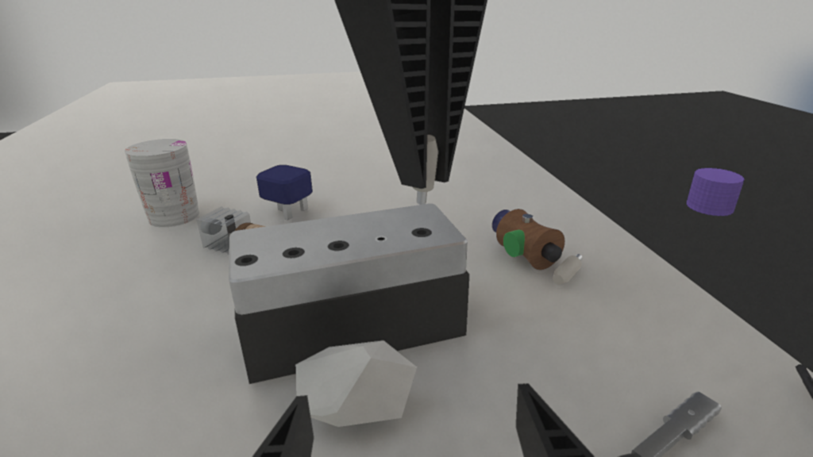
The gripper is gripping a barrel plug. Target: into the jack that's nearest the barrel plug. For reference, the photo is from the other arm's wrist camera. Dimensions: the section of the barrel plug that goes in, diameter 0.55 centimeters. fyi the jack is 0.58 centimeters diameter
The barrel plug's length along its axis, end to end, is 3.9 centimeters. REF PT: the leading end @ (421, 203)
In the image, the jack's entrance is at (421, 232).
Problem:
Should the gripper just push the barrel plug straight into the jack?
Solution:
Not yet. Swing the barrel plug's rear end 5 degrees to the left and 11 degrees further from the camera, pivoting on its leading end. Shift the barrel plug 1.4 mm nearer to the camera. Then push it straight in.
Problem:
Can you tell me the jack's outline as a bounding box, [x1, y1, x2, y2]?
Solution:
[416, 230, 426, 234]
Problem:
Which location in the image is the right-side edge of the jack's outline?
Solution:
(426, 232)
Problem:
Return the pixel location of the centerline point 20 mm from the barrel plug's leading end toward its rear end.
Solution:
(424, 171)
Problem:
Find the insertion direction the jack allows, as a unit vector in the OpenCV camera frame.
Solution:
[0.01, 0.89, 0.46]
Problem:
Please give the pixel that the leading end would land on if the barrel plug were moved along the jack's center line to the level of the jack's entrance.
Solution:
(421, 231)
